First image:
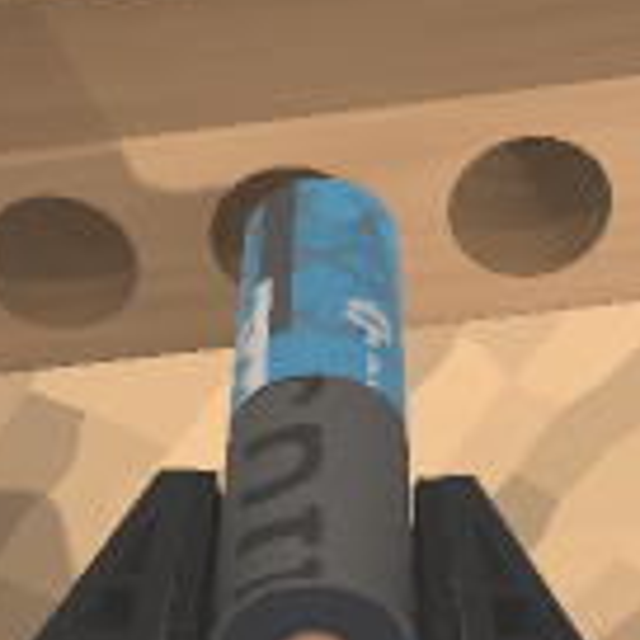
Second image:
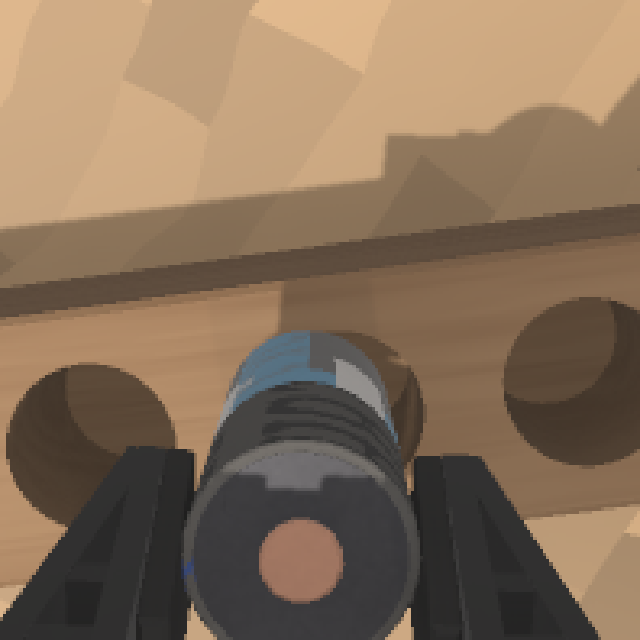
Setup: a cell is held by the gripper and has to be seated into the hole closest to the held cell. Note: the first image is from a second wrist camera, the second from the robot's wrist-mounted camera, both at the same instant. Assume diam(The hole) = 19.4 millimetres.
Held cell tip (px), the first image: (321, 242)
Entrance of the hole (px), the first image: (291, 237)
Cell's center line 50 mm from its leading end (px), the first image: (316, 534)
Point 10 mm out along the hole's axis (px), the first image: (290, 285)
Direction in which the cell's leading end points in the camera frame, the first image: [0.00, -0.64, 0.77]
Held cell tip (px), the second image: (307, 410)
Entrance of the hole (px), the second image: (339, 415)
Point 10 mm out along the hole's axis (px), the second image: (339, 431)
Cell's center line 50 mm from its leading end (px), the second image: (303, 512)
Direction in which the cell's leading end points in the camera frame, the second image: [-0.01, -0.17, 0.99]
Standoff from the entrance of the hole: 0 mm
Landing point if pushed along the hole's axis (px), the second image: (307, 409)
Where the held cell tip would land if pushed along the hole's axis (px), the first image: (321, 241)
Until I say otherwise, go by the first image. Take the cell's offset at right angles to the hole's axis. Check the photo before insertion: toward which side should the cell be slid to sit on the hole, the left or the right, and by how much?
The left, 4 mm
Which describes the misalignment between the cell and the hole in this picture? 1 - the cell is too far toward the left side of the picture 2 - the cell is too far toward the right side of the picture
2
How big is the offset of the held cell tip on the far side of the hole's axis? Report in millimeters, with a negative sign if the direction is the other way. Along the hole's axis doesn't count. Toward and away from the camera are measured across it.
1
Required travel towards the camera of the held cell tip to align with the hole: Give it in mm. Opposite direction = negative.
1
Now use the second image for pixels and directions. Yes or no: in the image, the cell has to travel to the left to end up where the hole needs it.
No
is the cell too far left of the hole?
yes
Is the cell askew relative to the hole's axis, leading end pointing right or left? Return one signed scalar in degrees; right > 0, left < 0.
-0.7
